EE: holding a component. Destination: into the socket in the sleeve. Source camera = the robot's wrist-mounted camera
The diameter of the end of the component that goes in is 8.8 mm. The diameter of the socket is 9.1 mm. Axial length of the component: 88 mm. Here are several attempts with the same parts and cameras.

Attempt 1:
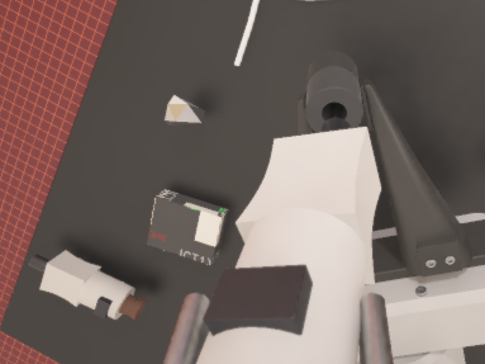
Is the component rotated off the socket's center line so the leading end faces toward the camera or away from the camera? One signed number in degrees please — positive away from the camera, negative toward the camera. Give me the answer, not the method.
+0.7
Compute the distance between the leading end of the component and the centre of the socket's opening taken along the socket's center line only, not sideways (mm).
28.2 mm

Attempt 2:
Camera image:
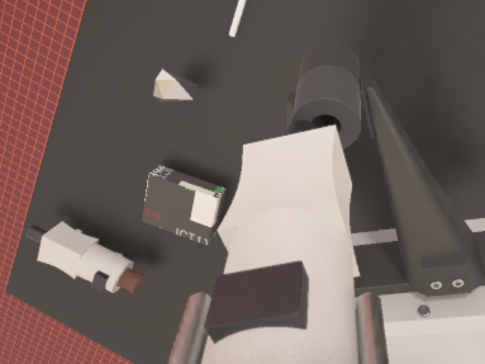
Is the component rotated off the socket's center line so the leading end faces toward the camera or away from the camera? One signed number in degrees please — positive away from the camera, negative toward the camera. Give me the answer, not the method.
+8.9
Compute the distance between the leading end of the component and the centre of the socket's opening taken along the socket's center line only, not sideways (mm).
2.5 mm

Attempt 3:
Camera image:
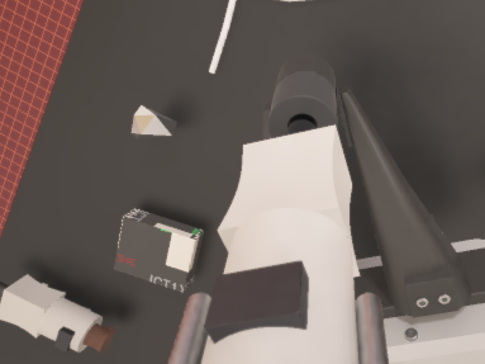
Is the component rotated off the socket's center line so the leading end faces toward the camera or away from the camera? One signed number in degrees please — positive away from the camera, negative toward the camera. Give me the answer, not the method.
0.0
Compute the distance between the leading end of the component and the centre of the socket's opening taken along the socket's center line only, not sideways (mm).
3.0 mm

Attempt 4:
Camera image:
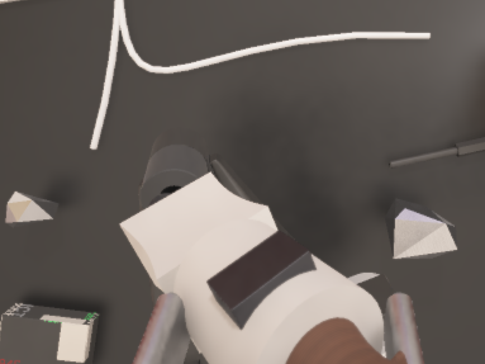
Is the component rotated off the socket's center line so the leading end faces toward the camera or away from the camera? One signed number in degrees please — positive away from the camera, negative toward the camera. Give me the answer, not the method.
+17.7
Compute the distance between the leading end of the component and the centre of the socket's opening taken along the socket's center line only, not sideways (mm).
16.2 mm

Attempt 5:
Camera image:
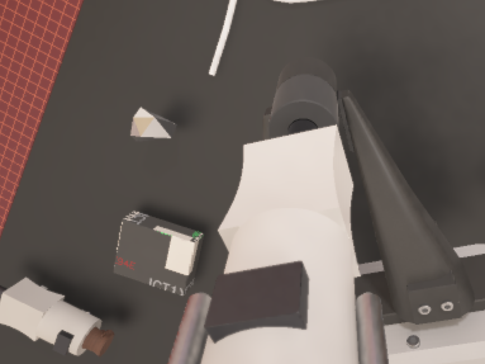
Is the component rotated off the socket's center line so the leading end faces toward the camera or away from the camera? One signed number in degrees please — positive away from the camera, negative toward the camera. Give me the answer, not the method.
0.0
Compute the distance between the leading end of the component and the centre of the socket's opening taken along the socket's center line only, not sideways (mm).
0.2 mm

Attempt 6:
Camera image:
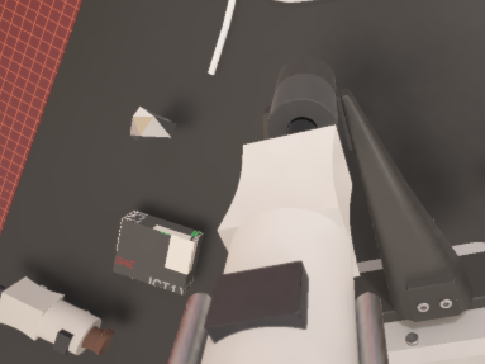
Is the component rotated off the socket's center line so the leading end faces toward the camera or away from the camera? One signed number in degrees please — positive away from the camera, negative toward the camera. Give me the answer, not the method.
0.0
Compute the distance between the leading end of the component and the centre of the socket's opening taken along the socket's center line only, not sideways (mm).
1.1 mm

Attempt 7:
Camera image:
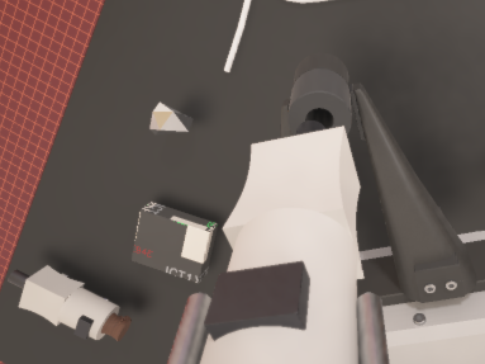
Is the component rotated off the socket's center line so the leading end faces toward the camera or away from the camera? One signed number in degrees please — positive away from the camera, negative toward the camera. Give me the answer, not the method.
0.0
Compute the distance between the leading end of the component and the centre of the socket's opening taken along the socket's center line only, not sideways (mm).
12.2 mm
